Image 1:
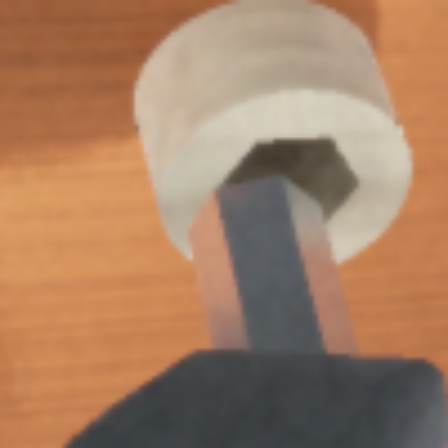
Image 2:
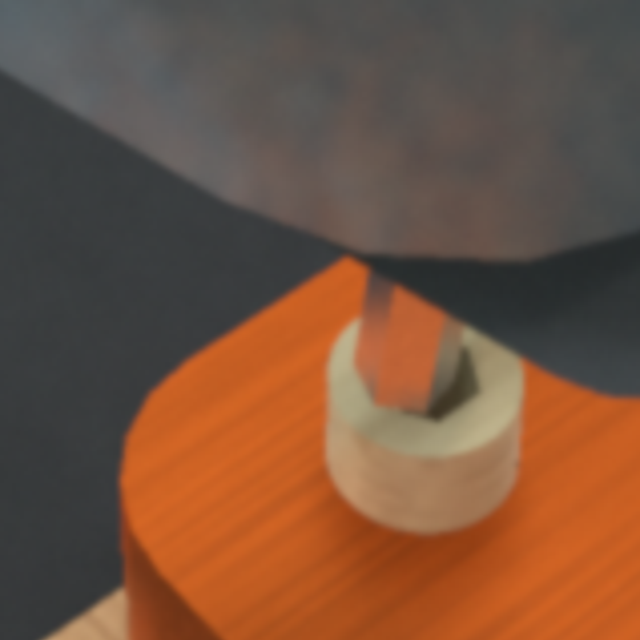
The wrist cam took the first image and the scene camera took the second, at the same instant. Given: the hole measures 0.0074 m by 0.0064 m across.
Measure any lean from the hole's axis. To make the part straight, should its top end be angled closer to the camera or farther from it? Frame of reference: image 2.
It should be angled farther from the camera.

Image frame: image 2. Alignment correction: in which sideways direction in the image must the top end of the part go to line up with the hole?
Left

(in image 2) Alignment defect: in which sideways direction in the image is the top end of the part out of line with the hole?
Right

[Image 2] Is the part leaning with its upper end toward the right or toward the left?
Its upper end is leaning toward the right.

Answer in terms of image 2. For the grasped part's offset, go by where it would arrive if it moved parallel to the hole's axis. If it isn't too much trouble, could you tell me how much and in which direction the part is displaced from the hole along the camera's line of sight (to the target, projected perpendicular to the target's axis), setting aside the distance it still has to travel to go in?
1.4 mm toward the camera

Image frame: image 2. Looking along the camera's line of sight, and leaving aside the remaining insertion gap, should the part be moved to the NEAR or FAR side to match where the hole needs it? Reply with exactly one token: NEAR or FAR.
FAR

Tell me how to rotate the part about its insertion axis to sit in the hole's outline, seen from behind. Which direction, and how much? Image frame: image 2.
Clockwise, 13 degrees

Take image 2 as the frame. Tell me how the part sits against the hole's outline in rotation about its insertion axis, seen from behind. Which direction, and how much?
Counterclockwise, 13 degrees

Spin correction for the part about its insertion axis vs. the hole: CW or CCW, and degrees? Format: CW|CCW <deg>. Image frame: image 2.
CW 13

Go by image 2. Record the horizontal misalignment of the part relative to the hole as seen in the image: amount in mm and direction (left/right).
1.5 mm left
